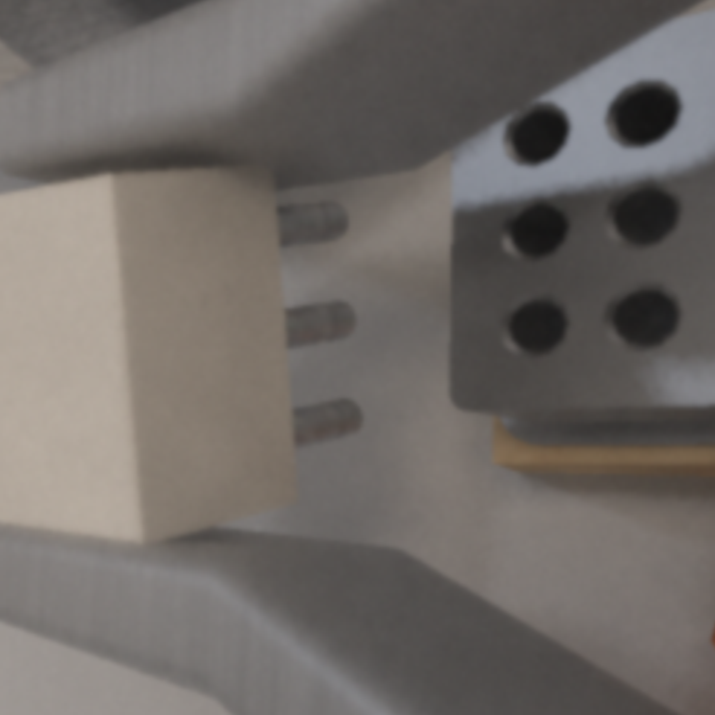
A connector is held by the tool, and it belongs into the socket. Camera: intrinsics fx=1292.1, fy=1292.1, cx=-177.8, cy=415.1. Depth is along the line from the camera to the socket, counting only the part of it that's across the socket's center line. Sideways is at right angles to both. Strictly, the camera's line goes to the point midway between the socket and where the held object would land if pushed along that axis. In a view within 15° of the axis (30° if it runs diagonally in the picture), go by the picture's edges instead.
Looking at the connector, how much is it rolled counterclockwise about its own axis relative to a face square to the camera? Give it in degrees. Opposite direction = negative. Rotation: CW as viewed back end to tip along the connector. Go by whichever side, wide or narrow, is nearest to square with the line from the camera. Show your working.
Across its tip, its midline runs from [289, 213] to [305, 428]
Square to the camera, that would run from [280, 215] to [314, 428]
So it's rolled about 6° clockwise
Answer: -6

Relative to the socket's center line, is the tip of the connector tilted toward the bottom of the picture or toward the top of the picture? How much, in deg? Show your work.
Tip at [297, 322]
20 mm back along its center line: [127, 349]
If it were straight, that would be at [143, 289]
The difference has a component of 63.4 px toward the bottom of the picture
At about 13.34 px/mm, that's 63.4 / 13.34 = 4.8 mm
Its back end leans asin(4.8 / 20) = 14° that way, so its tip points toward the top of the picture
Answer: Up, 14°

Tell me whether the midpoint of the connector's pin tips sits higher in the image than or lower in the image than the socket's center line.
Lower

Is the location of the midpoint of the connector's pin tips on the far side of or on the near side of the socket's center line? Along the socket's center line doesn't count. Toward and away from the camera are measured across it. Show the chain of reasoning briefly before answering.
Tip at [297, 322], socket at [586, 222]
Gap along the axis ≈ 13.4 mm
Pushed straight in, it lands at [382, 340]
Its miss has a component of 145.9 px to the far side
Scale that way ≈ 11.37 px/mm
Offset = 145.9 / 11.37 = 12.8 mm
Answer: Far side

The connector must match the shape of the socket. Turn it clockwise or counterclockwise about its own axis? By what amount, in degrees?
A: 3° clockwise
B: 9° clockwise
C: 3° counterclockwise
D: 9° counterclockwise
C

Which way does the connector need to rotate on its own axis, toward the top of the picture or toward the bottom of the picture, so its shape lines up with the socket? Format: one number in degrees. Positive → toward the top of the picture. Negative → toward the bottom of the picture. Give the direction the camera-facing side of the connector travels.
3

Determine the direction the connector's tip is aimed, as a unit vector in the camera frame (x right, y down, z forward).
[0.84, -0.14, 0.53]
